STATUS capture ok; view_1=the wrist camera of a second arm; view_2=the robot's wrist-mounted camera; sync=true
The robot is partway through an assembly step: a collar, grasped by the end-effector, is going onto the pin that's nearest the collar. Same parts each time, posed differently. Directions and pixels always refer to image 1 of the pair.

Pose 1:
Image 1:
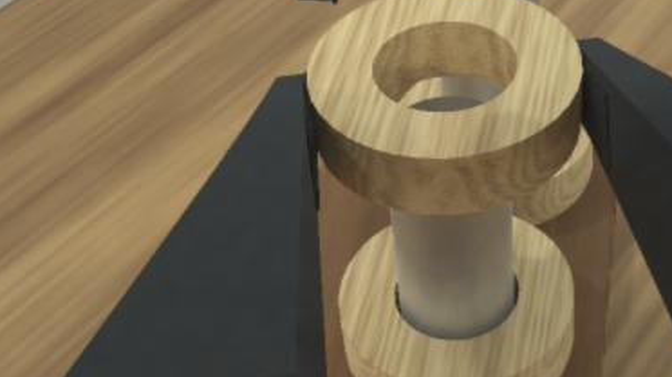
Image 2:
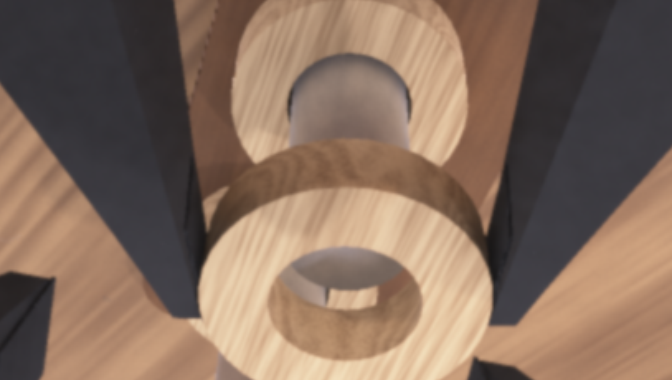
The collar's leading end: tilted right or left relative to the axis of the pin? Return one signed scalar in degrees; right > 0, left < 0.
-0.1

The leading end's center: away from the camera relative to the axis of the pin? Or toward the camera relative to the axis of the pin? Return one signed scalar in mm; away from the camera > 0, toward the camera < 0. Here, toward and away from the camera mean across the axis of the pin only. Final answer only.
-0.3

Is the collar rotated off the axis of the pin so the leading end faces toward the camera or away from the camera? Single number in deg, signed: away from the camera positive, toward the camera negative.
0.2

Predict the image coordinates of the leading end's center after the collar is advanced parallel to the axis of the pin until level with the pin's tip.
[449, 138]

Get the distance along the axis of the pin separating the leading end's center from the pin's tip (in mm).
4.4 mm

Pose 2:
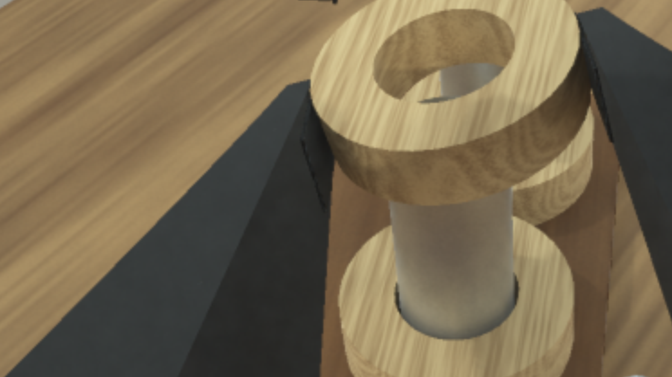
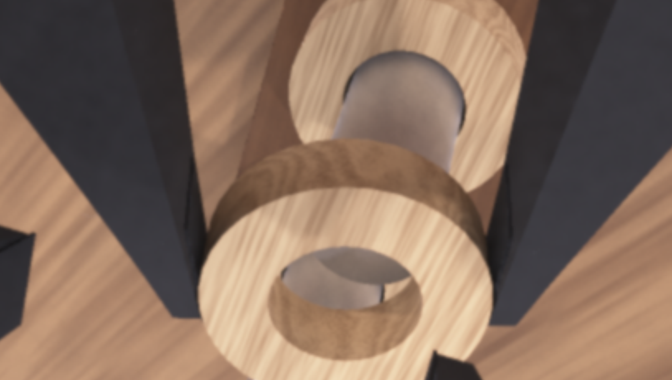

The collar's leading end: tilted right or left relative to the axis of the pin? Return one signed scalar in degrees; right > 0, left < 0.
10.5

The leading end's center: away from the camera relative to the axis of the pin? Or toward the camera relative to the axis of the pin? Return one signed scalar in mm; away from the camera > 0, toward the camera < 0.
0.6

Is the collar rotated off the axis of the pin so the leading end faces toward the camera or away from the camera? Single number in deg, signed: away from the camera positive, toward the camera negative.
0.3

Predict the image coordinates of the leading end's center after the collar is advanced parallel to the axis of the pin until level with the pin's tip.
[461, 134]

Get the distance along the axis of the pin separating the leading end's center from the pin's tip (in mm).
6.4 mm

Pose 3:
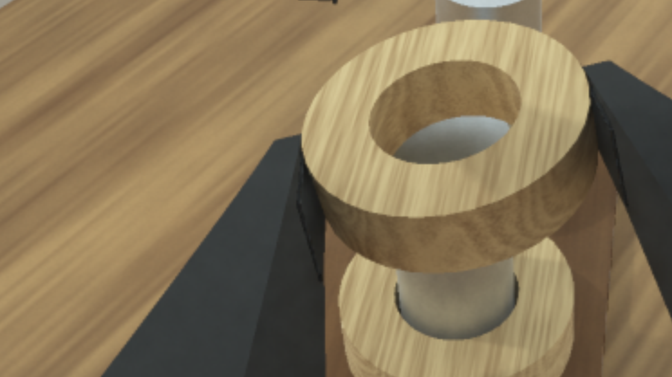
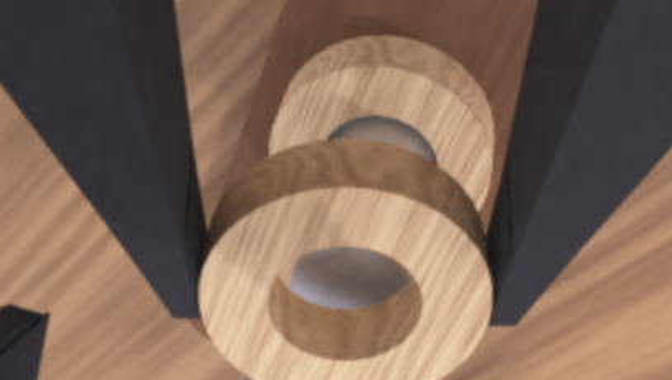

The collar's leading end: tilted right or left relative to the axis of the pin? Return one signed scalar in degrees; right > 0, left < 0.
8.0

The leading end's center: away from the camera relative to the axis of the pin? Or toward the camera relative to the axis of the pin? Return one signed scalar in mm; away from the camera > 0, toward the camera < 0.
-14.9

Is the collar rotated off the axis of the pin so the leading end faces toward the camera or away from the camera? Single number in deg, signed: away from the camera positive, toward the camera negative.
0.2

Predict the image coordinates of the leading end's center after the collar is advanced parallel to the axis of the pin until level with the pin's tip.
[460, 191]

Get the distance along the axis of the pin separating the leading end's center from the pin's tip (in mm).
6.3 mm

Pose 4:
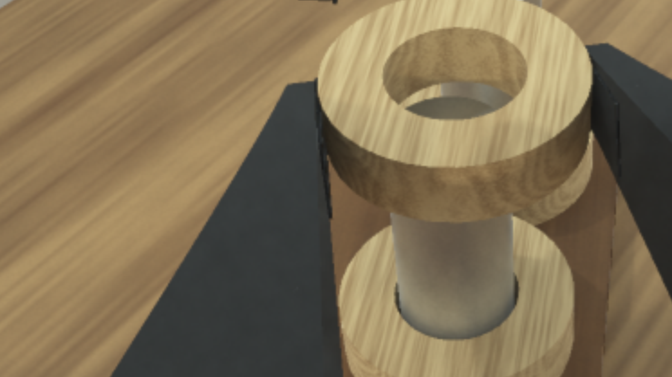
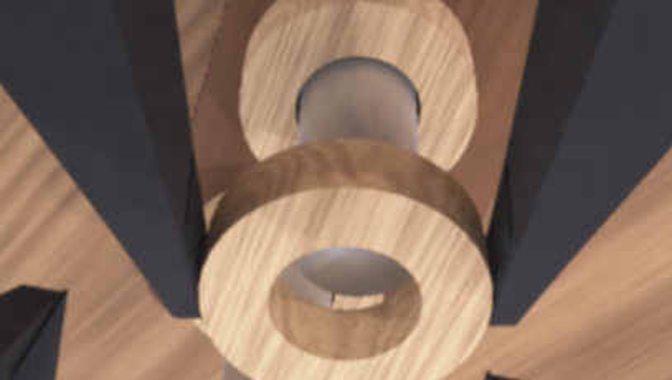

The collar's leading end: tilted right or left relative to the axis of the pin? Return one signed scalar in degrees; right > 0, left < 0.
-0.1

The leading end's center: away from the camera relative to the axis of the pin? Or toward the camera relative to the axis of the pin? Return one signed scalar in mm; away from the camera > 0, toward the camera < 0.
-0.4

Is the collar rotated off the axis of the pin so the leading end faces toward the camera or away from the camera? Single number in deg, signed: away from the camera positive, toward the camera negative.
0.9

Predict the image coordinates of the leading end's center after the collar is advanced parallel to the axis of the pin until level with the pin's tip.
[458, 138]

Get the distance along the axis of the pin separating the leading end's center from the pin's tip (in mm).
2.8 mm

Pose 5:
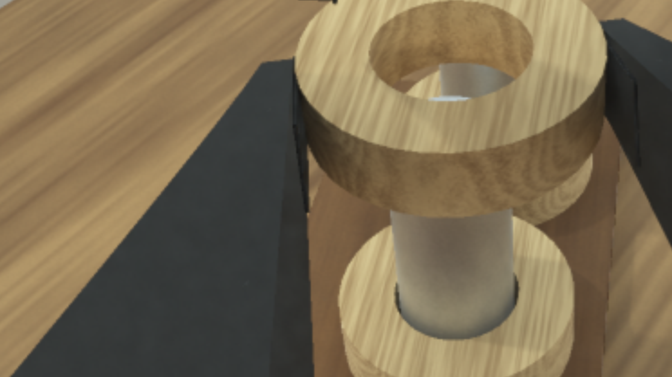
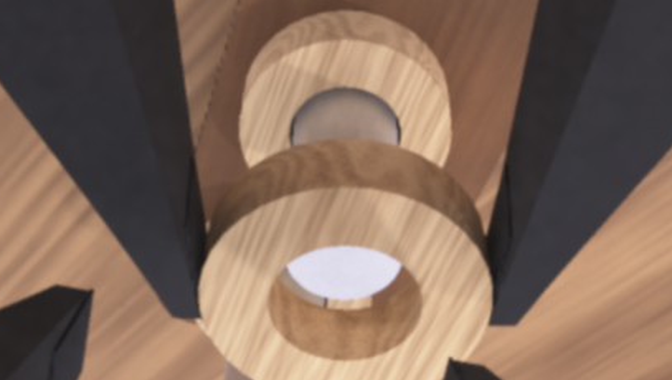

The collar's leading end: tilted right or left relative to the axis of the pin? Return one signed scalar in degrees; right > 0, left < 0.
0.0

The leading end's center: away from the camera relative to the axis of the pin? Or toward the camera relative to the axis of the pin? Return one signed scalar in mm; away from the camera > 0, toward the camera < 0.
-18.6

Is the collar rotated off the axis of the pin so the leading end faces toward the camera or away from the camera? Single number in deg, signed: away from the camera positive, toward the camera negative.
0.0

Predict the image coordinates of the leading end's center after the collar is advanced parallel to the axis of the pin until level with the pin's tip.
[460, 206]

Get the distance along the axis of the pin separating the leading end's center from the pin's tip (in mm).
22.0 mm
